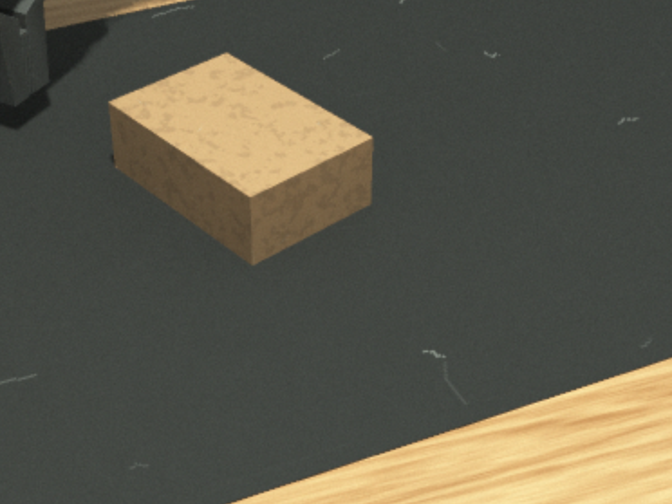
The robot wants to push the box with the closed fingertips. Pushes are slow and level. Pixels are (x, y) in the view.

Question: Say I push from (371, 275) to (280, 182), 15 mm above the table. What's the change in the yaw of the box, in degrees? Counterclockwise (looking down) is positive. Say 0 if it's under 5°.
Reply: 0
